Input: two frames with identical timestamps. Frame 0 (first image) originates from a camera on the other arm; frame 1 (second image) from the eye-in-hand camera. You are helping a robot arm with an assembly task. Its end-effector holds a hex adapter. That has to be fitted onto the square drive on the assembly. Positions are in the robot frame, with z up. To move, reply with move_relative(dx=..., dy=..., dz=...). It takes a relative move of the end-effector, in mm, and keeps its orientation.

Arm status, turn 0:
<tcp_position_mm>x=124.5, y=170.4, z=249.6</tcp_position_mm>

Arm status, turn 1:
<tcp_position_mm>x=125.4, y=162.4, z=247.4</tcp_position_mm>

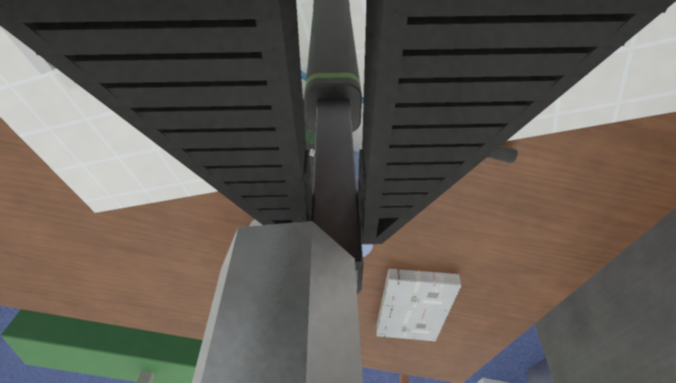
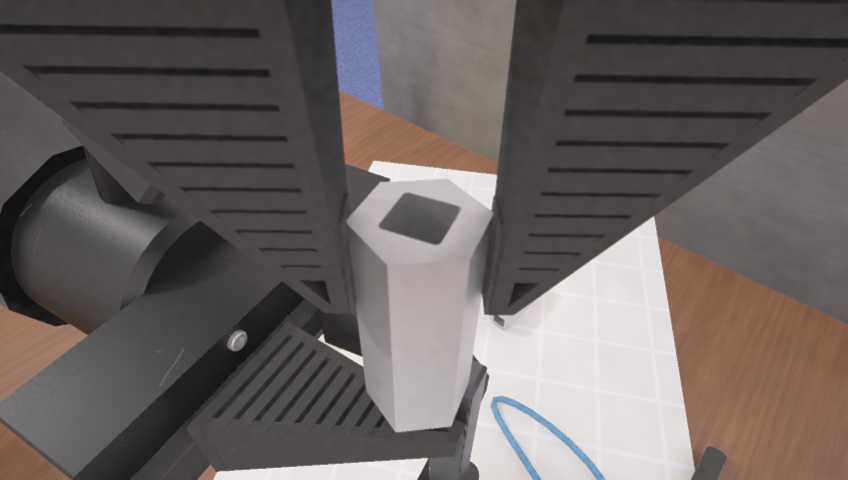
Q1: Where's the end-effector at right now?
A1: x=125.4, y=162.4, z=247.4

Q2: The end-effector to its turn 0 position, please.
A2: move_relative(dx=-0.9, dy=8.0, dz=2.2)
